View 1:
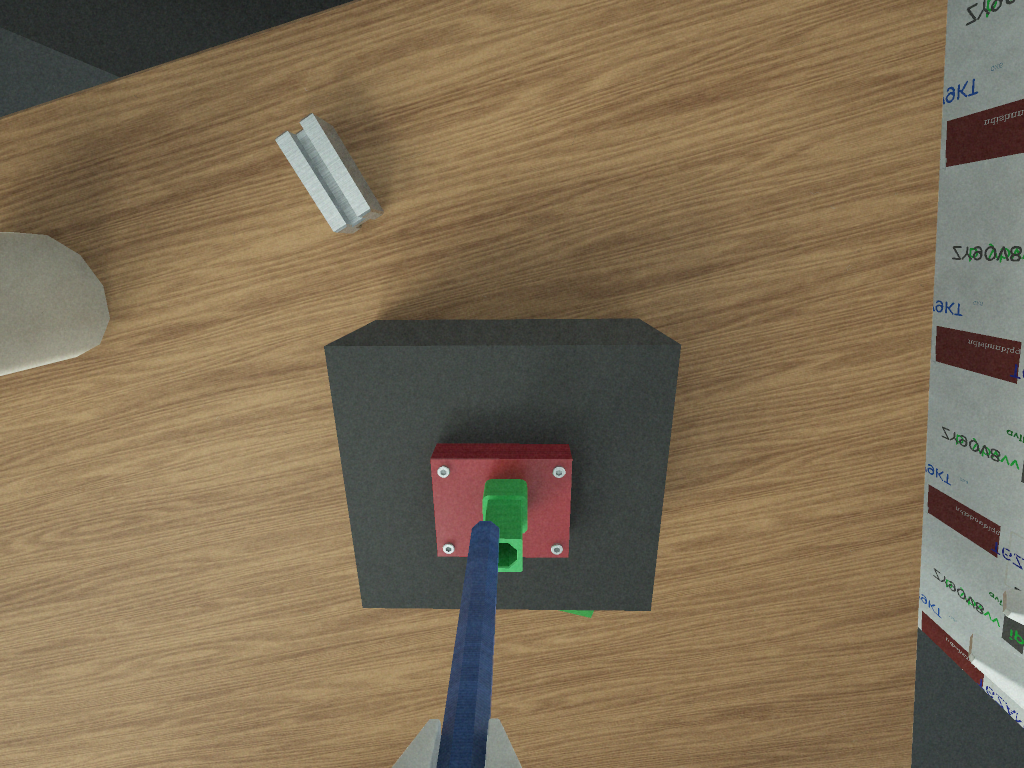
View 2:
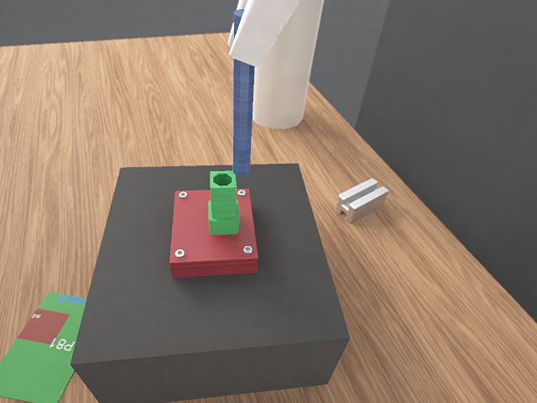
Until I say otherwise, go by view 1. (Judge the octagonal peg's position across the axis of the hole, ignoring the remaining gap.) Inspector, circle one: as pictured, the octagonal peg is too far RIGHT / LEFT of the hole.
Left
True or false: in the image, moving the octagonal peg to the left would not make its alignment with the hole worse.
False
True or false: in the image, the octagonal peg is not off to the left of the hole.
False
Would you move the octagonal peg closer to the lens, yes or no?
No
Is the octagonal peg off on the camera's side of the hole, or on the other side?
the camera's side
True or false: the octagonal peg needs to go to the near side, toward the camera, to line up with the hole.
False
